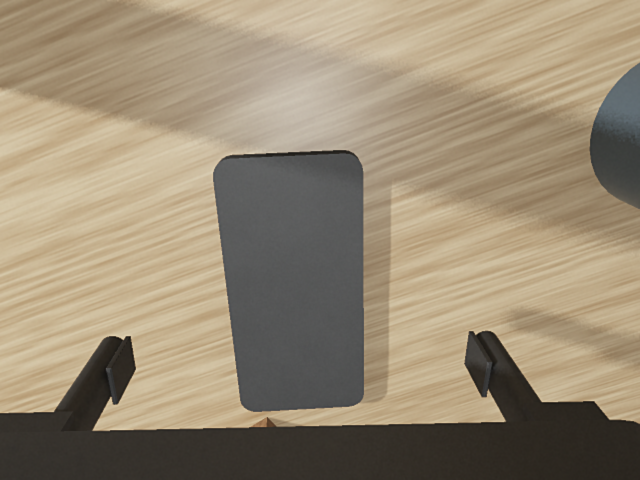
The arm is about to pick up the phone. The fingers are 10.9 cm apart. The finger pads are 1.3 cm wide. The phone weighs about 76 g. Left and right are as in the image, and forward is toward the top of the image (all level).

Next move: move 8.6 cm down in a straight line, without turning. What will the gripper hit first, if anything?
Nothing
